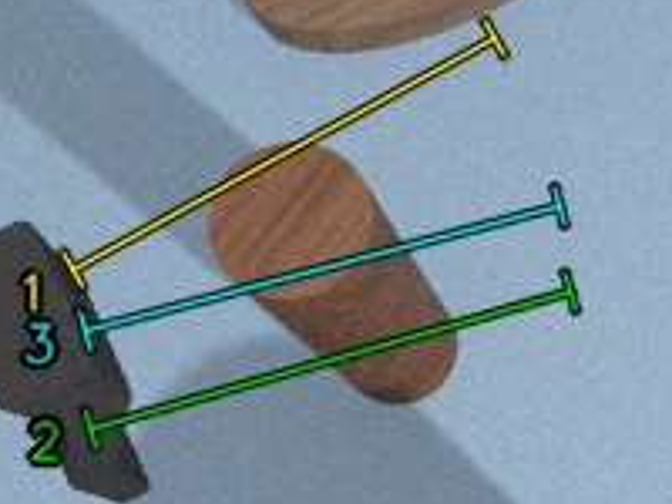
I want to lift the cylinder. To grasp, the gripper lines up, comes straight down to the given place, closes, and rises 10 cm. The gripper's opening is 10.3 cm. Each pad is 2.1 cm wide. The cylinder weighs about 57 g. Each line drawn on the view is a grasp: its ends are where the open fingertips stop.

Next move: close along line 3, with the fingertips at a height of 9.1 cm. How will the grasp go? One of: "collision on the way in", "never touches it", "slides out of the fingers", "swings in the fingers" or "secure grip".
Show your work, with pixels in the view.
Open fingertips: (85, 330) and (559, 206)
Way in: clear.
The fingers overlap it by 2.7 cm from their tips.
Width at the pads: 3.1 cm
Once gripped, the pads press on it head-on.
Weight: about 57 g
Center of mass: (353, 293), 0.3 cm horizontally from the middle of where it's gripped
The pads can hold that.
Answer: secure grip
